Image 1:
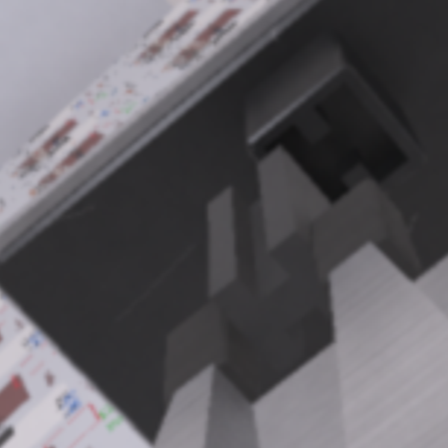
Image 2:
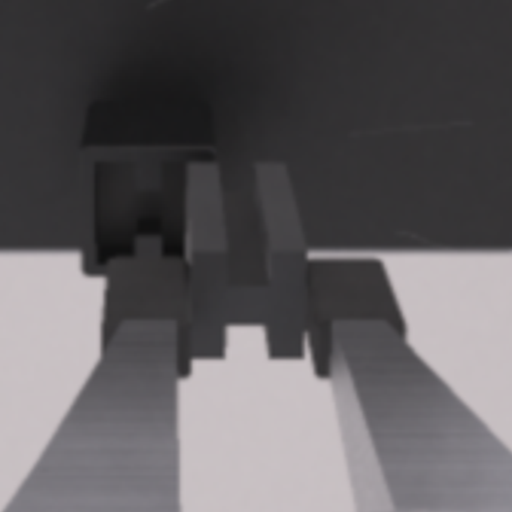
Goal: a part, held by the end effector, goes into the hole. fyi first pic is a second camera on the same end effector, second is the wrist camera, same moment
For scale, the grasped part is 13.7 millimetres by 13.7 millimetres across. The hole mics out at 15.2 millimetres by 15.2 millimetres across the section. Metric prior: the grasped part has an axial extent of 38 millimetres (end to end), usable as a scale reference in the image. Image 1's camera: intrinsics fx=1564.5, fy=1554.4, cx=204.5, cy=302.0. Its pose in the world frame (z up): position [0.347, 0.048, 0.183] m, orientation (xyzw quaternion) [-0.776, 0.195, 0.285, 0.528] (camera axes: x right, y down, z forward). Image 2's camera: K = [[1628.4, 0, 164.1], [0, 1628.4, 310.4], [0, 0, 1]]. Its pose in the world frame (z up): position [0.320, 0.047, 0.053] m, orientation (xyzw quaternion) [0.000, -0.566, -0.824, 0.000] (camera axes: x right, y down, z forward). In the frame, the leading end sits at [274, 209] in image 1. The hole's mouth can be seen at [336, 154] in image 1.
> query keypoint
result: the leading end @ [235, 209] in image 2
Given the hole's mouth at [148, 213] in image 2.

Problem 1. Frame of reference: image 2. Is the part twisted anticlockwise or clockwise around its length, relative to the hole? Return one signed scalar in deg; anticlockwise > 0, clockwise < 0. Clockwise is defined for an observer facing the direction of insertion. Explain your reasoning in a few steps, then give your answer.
Across its leading end, its midline runs from [186, 209] to [283, 209]
Matched to the hole, that would run from [186, 209] to [283, 209]
So it's rolled about 0°
=> 0
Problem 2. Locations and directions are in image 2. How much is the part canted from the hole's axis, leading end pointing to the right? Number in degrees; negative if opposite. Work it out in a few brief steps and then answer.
Leading end at [235, 209]
30 mm back along its center line: [245, 283]
If it were straight, that would be at [245, 283]
The difference has a component of 0.0 px to the right
At about 8.11 px/mm, that's 0.0 / 8.11 = 0.0 mm
Its back end leans asin(0.0 / 30) = 0° that way
=> 0
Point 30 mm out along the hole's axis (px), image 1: [355, 218]
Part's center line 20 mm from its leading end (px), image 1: [280, 254]
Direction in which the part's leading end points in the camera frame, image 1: [0.00, -0.37, 0.93]
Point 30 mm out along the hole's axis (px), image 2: [146, 287]
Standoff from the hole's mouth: 0.2 mm
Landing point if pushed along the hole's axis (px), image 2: [235, 209]
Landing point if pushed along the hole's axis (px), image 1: [274, 208]
